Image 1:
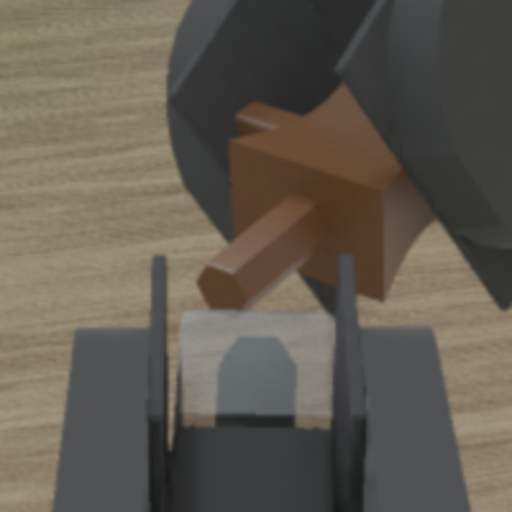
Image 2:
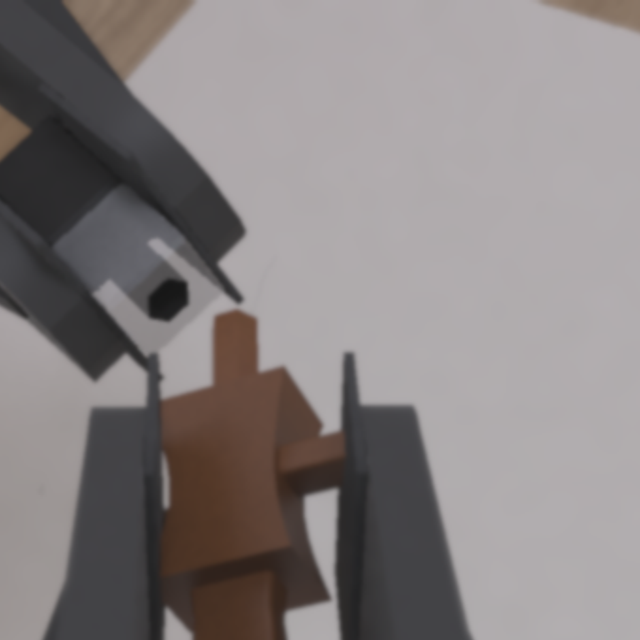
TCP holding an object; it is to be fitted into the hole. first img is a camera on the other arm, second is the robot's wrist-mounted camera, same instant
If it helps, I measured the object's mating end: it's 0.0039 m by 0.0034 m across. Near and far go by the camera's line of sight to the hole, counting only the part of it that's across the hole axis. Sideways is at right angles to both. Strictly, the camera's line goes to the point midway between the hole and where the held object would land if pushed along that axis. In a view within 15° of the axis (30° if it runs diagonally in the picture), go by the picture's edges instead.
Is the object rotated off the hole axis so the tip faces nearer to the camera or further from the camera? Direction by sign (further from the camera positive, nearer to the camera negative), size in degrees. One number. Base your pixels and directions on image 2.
+6
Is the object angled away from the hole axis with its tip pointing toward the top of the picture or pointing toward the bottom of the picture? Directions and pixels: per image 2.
Up
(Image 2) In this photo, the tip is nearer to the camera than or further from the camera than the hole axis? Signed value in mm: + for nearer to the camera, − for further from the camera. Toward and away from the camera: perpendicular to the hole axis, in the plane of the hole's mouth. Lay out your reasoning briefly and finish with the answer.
Image 2: tip at [234, 323], hole at [168, 300]
Image 1: tip at [221, 291], hole at [257, 364]
Let g be the gap along the axis, d the offset away from image 2's camera, and s the offset downward in image 2
s ≈ -2.3 mm
In image 2 it looks 4.9 mm out along the axis: 0.7 g + 0.72 d + 0.01 s = 4.9
In image 1 it looks 4.1 mm out along the axis: 0.59 g - 0.81 d - 0.06 s = 4.1
Solving: g = 6.9 mm, d = 0.1 mm
Answer: -0.1
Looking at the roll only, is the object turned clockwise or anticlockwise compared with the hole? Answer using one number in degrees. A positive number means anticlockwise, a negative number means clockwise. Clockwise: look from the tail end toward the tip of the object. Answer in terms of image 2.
-3
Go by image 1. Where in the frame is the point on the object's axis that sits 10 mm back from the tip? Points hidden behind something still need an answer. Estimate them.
[317, 212]
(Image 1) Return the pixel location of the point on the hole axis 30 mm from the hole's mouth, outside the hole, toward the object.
[267, 97]
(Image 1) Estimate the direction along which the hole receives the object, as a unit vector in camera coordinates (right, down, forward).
[-0.03, 0.60, -0.80]
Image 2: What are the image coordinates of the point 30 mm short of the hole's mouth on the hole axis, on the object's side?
[383, 510]
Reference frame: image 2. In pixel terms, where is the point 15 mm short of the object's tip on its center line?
[237, 482]
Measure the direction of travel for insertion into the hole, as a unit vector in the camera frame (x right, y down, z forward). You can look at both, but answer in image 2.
[-0.53, -0.56, 0.63]
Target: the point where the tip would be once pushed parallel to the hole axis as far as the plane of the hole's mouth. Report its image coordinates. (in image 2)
[188, 280]
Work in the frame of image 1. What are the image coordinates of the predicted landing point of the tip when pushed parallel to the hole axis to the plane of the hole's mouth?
[217, 362]
